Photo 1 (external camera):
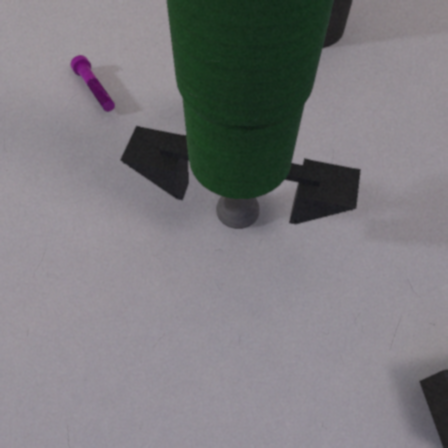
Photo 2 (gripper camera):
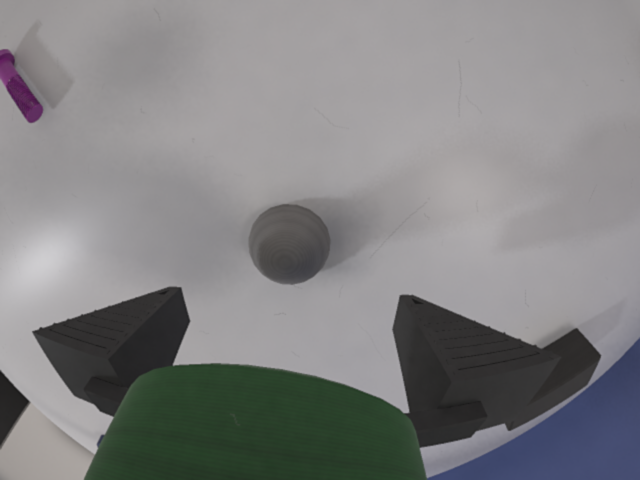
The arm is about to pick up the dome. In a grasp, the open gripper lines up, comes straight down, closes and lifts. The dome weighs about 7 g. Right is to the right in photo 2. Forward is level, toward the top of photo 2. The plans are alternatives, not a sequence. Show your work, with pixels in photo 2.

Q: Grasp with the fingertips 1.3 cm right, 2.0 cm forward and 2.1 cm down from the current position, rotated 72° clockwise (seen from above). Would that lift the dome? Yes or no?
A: Open fingertips: (291, 137) and (347, 314)
Their height above the table: 1.0 cm
Way in: clear.
The fingers overlap it by 0.6 cm from their tips.
They meet a corner or a slope.
That's too steep for friction to hold.
Answer: No

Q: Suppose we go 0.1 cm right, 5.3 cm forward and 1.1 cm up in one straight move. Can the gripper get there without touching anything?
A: Path of the gripper's tip: (287, 312) to (275, 164)
Height above the table: 3.1 cm to 4.2 cm
Nothing is in the way.
Answer: Yes.

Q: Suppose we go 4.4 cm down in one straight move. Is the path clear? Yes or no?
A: Path of the gripper's tip: (287, 312) to (296, 256)
Height above the table: 3.1 cm to -1.3 cm
After 3.2 cm, a finger hits the table at (389, 254).
Answer: No
